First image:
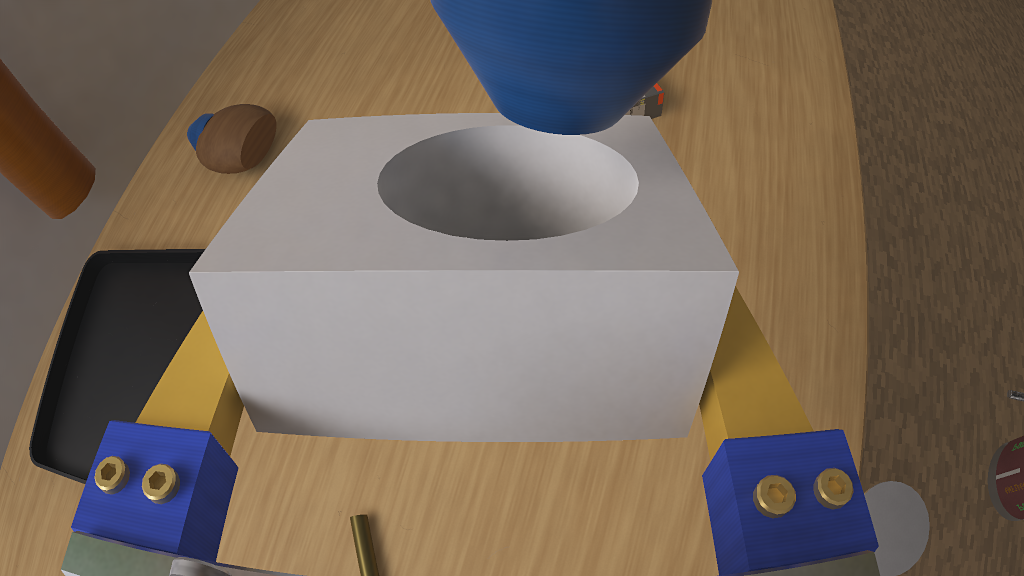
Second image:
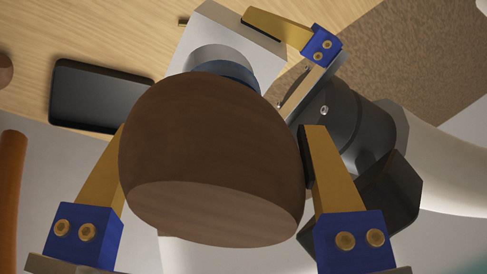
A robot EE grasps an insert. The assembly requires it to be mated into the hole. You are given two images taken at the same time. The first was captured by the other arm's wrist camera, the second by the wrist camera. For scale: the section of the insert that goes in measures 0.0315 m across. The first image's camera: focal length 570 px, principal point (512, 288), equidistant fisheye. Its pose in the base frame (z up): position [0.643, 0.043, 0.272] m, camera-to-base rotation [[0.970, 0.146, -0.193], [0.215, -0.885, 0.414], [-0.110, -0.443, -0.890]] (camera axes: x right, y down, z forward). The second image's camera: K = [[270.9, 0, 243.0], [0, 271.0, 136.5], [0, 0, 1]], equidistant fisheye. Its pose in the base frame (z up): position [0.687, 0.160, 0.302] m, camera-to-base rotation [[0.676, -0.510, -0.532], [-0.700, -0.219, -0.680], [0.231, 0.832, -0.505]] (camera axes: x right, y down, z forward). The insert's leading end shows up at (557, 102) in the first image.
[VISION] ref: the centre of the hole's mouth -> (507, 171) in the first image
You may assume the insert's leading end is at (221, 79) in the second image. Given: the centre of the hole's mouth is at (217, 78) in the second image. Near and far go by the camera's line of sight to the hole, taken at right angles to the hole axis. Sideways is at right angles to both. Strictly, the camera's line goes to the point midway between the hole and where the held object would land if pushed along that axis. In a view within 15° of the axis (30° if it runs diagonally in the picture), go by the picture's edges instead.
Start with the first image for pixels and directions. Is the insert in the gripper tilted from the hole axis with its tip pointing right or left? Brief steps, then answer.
Tip at (557, 102)
10 mm back along its center line: (566, 29)
If it were straight, that would be at (560, 25)
The difference has a component of 5.5 px right
At about 8.45 px/mm, that's 5.5 / 8.45 = 0.7 mm
Its rear end leans asin(0.7 / 10) = 4° that way, so its tip points left
Final answer: Left

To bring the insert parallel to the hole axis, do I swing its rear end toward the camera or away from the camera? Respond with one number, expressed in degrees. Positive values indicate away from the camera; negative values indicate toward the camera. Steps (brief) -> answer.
If it were straight, the insert would be seen about 72° from end-on
It's seen about 63° from end-on
Its rear end leans 72 - 63 = 9° toward the camera, so its tip points away from the camera
Final answer: 9

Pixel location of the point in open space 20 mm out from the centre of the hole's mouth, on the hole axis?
(507, 25)

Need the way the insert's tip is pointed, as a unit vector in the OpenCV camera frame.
[-0.06, 0.70, 0.71]

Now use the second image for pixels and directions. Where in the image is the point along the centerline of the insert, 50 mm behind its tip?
(218, 165)

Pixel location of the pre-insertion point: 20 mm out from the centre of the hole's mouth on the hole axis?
(208, 100)

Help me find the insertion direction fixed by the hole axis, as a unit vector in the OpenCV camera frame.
[0.11, -0.64, 0.76]

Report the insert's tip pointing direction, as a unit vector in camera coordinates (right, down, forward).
[-0.05, -0.66, 0.75]

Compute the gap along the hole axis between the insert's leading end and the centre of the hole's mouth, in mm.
10.2 mm

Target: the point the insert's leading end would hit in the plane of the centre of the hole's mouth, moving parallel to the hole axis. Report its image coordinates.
(225, 69)

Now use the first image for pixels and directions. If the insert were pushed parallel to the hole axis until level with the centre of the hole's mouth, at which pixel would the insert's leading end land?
(555, 174)

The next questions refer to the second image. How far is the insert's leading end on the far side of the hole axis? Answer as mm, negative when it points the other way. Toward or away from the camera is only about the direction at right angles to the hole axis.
-6.1

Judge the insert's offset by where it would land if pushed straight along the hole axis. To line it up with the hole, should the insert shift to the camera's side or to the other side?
the other side
